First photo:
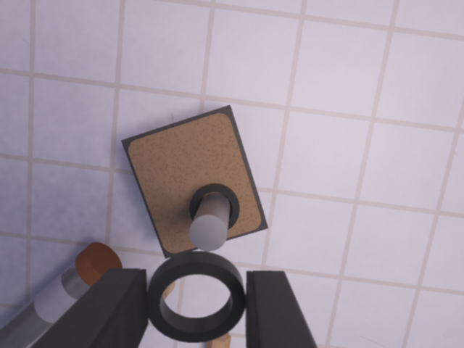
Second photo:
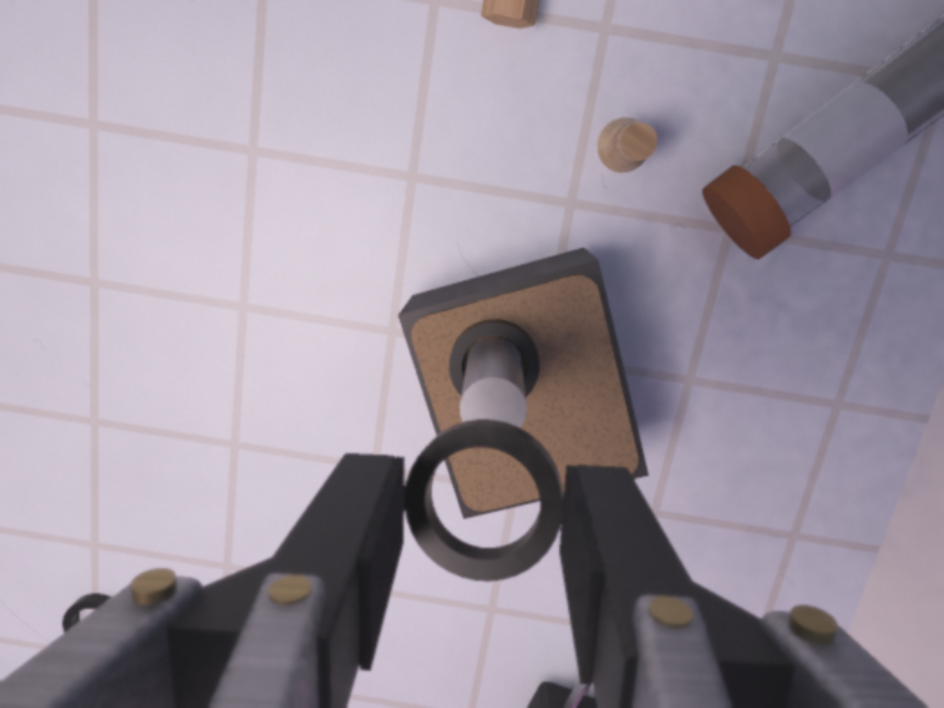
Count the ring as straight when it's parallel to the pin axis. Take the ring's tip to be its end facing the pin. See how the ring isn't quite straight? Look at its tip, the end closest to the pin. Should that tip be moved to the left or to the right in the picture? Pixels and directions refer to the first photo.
Right
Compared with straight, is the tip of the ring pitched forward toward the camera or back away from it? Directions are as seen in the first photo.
The tip is pitched forward toward the camera.
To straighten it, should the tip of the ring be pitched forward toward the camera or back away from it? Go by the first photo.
The tip should be pitched back away from the camera.
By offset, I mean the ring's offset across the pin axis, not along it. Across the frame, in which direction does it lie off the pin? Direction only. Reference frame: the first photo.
right
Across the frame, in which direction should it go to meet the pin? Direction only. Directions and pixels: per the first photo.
left
